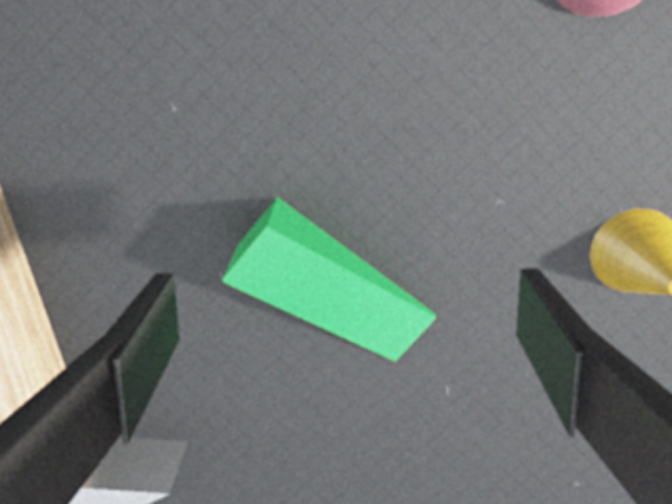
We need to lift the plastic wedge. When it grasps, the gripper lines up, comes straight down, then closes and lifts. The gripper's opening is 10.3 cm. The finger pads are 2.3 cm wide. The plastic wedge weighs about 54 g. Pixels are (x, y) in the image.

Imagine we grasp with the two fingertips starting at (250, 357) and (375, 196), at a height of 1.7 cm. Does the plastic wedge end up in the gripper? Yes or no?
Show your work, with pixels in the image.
Way in: clear.
The fingers overlap it by 0.9 cm from their tips.
Width at the pads: 3.3 cm
Once gripped, the pads press on it head-on.
Weight: about 54 g
Center of mass: (314, 275), 0.3 cm horizontally from the middle of where it's gripped
The pads can hold that.
Answer: Yes
